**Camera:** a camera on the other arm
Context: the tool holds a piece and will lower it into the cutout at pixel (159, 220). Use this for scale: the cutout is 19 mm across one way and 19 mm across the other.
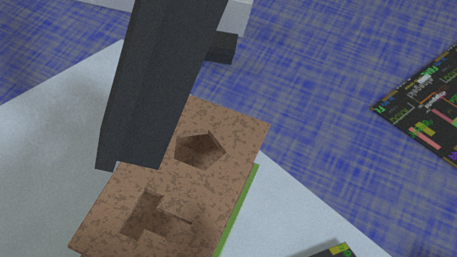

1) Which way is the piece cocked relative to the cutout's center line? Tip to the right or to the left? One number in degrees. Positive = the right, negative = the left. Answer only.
-12
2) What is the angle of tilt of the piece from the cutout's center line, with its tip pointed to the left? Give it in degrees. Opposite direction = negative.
12
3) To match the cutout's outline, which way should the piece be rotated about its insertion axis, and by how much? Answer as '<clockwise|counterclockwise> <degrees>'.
clockwise 22
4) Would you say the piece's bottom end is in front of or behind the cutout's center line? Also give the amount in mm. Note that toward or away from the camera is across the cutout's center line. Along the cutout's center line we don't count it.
behind, 5.1 mm
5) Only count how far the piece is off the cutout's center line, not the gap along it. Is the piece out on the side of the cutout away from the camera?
Yes
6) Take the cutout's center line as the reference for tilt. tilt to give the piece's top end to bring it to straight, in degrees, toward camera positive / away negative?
+12°
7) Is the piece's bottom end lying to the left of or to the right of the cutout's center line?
left
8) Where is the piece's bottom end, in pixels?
(128, 154)
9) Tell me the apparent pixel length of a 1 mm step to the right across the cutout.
3.2
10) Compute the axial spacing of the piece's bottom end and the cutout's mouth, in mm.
25.5 mm
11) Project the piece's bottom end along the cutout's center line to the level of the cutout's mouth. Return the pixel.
(125, 203)
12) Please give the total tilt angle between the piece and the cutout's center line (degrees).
16°
